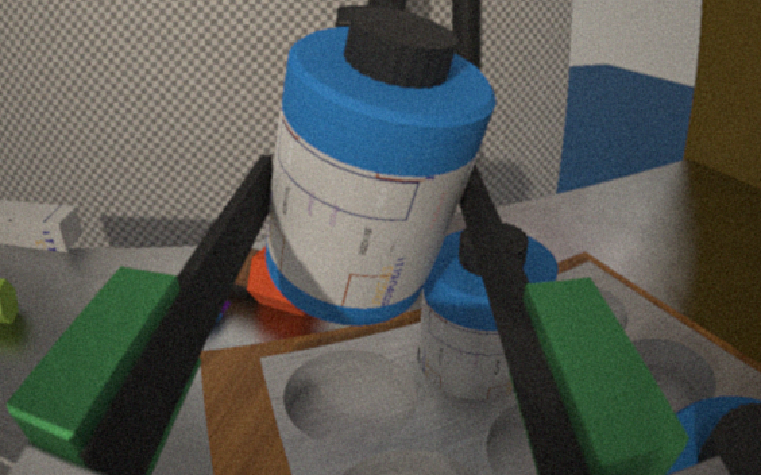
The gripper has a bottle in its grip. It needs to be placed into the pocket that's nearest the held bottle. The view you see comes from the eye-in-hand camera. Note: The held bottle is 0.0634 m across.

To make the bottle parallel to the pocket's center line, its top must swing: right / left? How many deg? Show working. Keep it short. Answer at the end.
Leading end at (345, 263)
50 mm back along its center line: (370, 164)
If it were straight, that would be at (340, 146)
The difference has a component of 28.2 px right
At about 2.92 px/mm, that's 28.2 / 2.92 = 9.7 mm
Its top leans asin(9.7 / 50) = 11° that way, so its leading end points left
Final answer: left, 11°

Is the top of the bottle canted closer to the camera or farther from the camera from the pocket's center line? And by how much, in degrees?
closer, 14°
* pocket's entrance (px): (350, 394)
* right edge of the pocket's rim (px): (417, 389)
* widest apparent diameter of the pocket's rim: 134 px
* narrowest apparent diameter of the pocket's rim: 96 px
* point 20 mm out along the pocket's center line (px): (348, 368)
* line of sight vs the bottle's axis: 43°
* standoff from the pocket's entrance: 81.5 mm
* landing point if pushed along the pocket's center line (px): (353, 392)
